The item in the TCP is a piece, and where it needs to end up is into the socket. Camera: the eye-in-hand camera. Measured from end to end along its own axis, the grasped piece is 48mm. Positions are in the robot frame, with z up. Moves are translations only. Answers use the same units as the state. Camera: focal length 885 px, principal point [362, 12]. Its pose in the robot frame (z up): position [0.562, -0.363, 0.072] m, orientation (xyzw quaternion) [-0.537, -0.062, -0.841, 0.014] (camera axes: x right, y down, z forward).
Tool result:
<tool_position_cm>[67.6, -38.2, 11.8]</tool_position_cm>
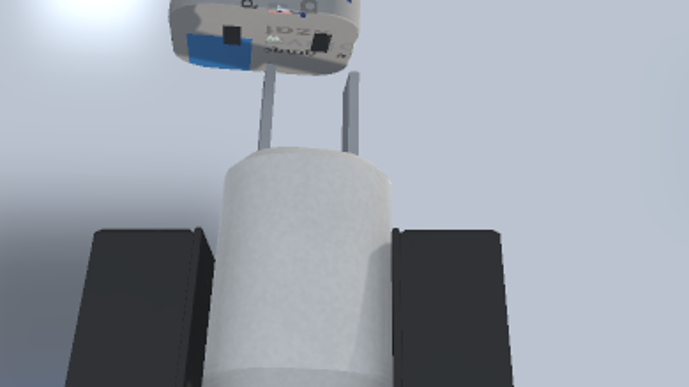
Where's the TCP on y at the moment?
-38.2
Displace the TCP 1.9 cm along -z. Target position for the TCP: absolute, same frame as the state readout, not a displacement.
[67.6, -38.2, 9.9]
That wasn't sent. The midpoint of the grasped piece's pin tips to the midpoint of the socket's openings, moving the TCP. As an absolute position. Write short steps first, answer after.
Now at [67.6, -38.2, 11.8]
Move by [-0.9, 0.5, -0.9]
x: 67.6 - 0.9 = 66.7
y: -38.2 + 0.5 = -37.7
z: 11.8 - 0.9 = 10.9
Answer: [66.7, -37.7, 10.9]
